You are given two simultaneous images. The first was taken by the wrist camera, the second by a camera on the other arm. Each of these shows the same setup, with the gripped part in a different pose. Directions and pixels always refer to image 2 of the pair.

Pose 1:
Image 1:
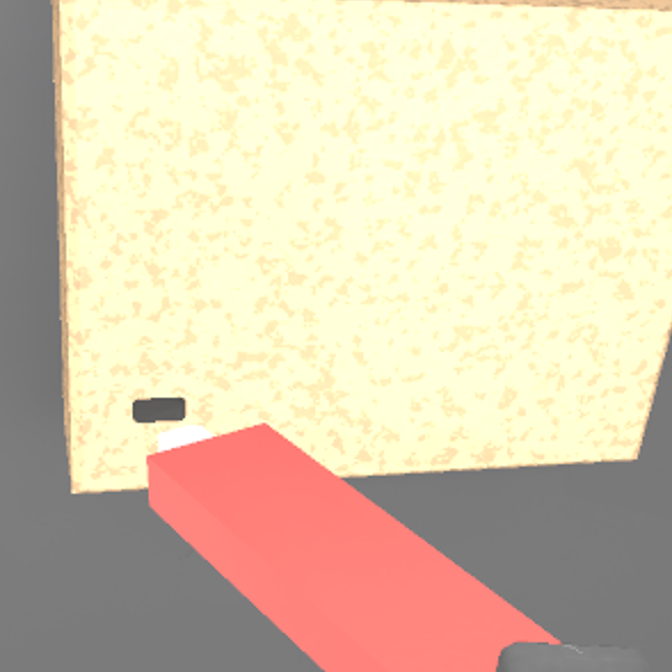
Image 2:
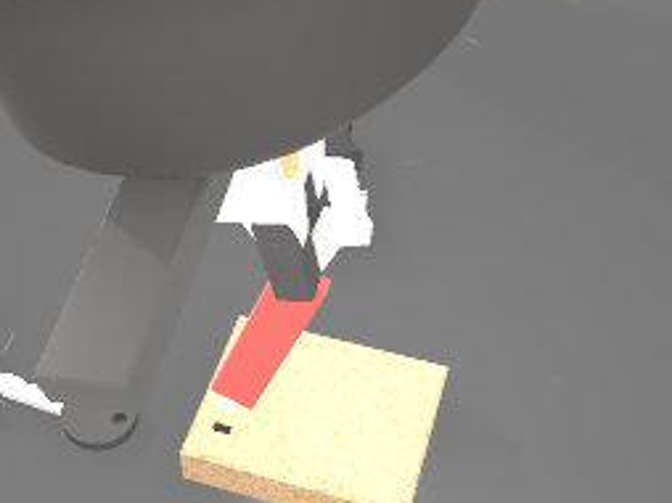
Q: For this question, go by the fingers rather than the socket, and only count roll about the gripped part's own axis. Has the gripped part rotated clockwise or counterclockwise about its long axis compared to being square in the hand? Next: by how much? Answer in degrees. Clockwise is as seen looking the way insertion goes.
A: Clockwise, 4°
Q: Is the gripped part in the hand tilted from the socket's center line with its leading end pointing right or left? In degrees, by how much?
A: Left, 22°
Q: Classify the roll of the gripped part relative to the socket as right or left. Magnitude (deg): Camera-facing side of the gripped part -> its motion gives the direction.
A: Right, 2°
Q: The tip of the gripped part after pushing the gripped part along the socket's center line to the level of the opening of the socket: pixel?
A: (226, 423)

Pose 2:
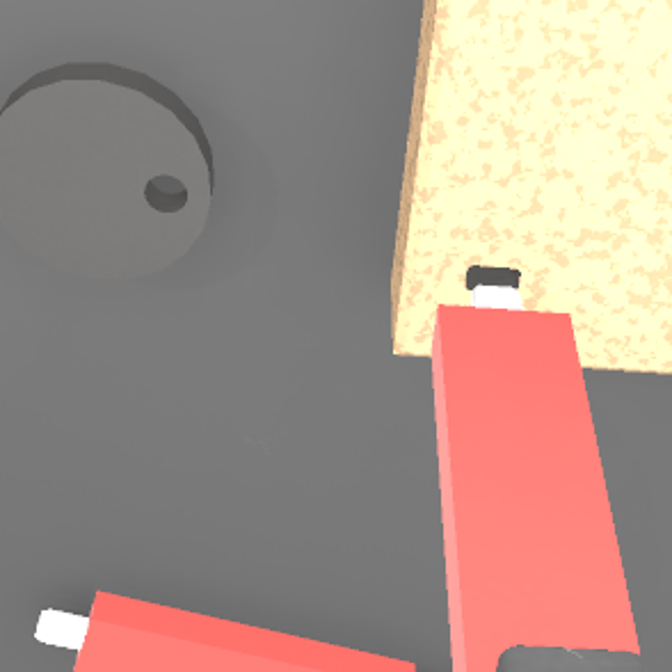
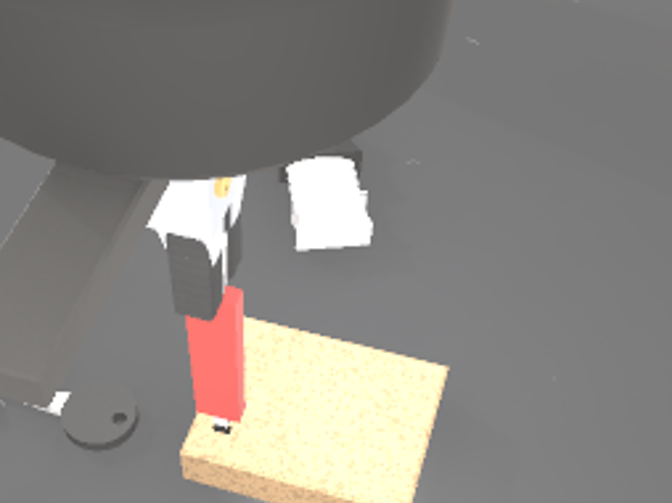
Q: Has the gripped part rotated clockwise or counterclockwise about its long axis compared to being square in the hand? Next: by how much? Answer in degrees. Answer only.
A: 0°
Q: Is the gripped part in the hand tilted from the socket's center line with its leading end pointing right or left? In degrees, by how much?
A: 0°
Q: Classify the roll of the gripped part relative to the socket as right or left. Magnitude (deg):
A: 0°
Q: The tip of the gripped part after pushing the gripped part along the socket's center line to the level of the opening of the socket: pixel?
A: (222, 428)

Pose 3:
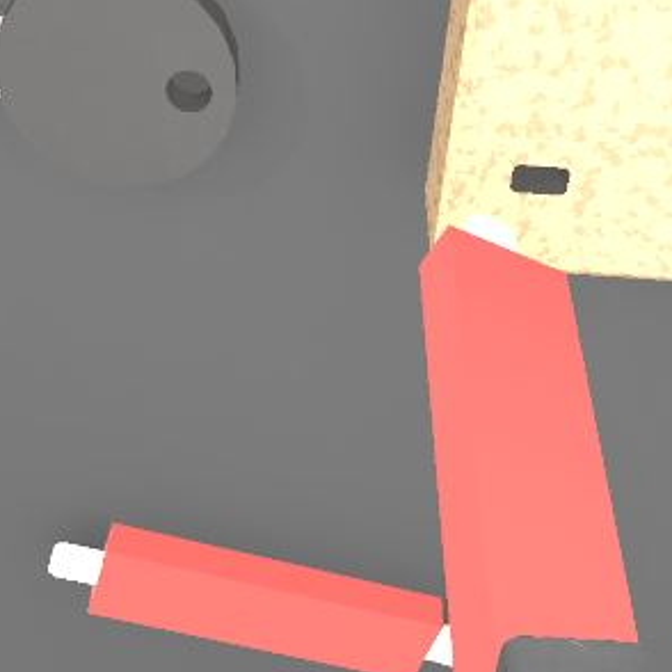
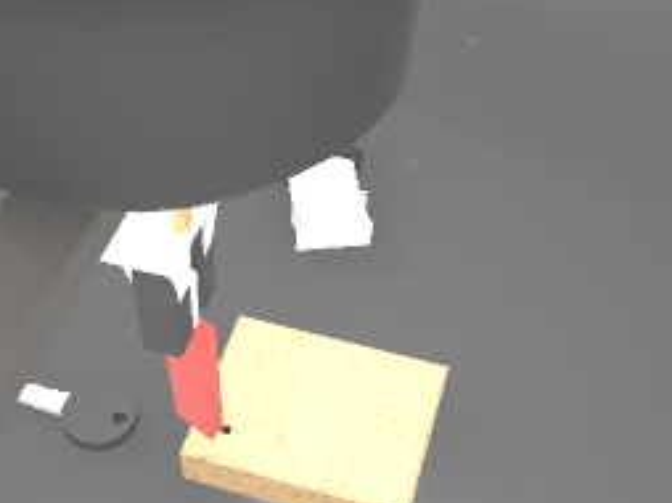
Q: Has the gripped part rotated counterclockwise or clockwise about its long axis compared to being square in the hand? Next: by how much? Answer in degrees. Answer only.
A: Clockwise, 22°
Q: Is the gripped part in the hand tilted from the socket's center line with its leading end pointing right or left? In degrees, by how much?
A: Right, 1°
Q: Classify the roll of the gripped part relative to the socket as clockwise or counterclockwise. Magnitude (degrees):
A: Clockwise, 23°
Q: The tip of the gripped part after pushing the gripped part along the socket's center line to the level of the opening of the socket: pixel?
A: (202, 435)

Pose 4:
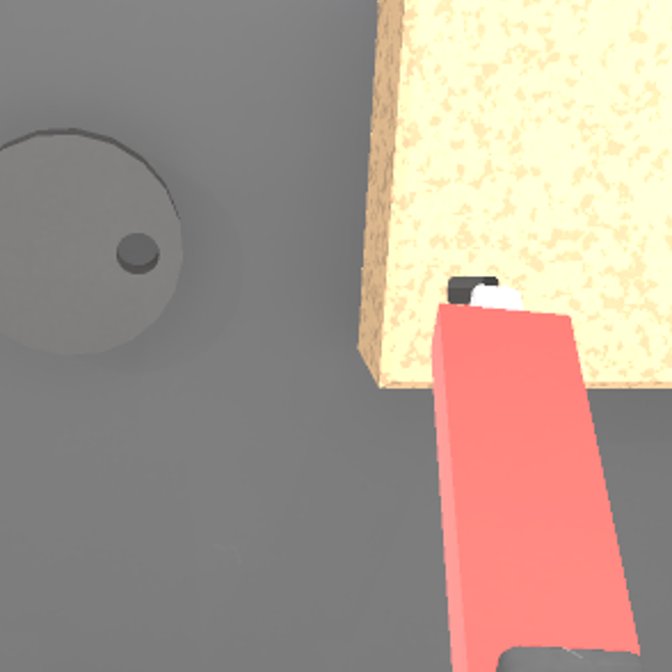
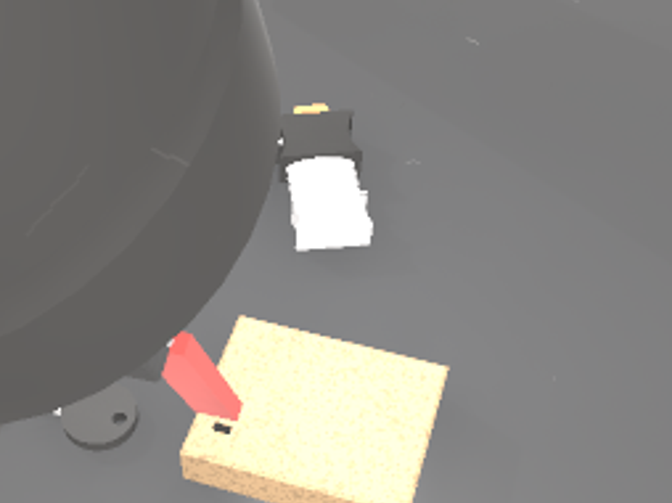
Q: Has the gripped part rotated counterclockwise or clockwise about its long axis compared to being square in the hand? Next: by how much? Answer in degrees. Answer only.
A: Clockwise, 1°
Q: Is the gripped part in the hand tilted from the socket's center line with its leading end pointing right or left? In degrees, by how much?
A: Right, 14°
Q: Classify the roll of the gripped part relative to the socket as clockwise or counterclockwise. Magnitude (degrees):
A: Clockwise, 1°
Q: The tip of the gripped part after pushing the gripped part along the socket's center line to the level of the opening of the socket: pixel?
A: (226, 426)
